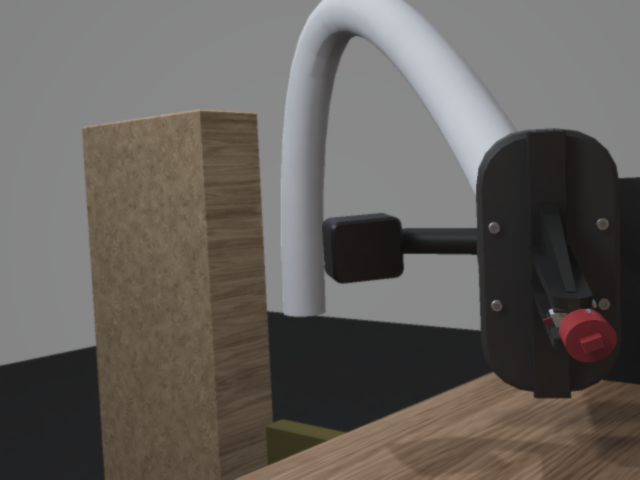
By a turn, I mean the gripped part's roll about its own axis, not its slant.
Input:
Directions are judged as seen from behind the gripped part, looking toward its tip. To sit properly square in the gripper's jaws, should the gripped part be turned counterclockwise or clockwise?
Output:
counterclockwise
